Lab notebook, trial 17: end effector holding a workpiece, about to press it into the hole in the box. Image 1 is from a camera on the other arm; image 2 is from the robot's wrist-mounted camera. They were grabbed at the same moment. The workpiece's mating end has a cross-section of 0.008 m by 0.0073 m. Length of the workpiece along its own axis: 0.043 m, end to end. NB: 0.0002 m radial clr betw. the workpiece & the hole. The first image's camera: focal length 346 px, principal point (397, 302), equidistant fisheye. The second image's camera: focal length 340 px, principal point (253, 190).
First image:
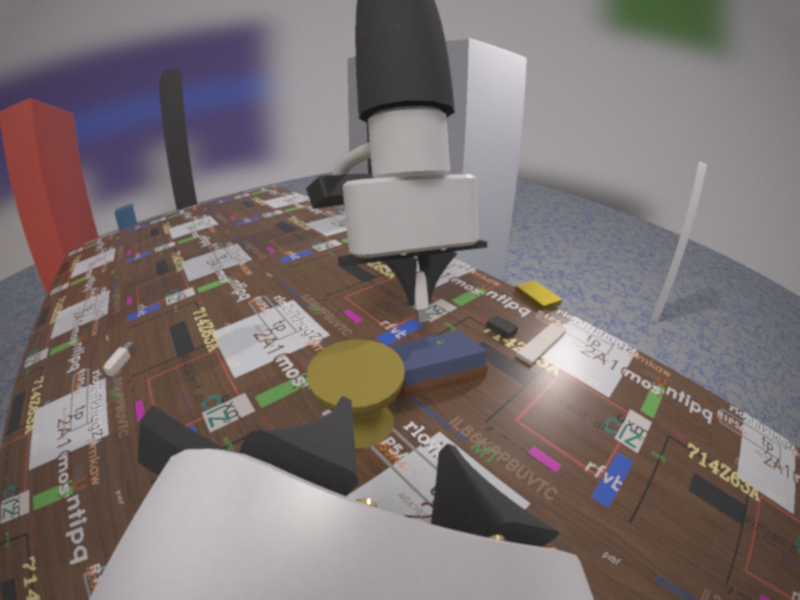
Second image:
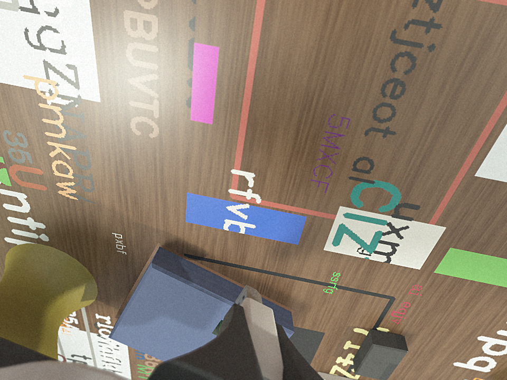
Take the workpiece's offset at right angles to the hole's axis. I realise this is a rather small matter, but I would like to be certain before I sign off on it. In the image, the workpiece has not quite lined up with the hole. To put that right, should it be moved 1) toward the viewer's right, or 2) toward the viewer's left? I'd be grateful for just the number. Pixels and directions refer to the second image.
2
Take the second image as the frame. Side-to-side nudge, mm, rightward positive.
-9.0 mm
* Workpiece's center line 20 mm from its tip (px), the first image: (419, 298)
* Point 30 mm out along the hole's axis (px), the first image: (437, 307)
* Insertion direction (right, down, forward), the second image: [0.00, -0.36, 0.93]
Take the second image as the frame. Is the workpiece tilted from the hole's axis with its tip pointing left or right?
Left
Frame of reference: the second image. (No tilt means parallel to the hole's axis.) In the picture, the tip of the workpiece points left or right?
left
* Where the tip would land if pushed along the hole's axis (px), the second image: (249, 281)
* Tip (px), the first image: (421, 321)
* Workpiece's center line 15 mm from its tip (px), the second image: (251, 322)
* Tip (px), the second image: (249, 296)
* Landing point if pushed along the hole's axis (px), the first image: (422, 331)
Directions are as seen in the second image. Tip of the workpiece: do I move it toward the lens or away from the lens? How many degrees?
Toward the lens, 5.9°
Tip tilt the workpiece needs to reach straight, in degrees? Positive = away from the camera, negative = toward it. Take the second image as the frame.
-5.9°
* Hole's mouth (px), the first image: (438, 341)
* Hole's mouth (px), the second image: (224, 330)
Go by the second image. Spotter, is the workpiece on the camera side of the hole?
Yes
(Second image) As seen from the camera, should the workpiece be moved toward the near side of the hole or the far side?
far
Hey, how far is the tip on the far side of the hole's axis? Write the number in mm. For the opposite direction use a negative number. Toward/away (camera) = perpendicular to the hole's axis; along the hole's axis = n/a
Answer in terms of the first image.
23.5
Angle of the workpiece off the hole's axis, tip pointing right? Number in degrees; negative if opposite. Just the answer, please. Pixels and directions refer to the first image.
2.6
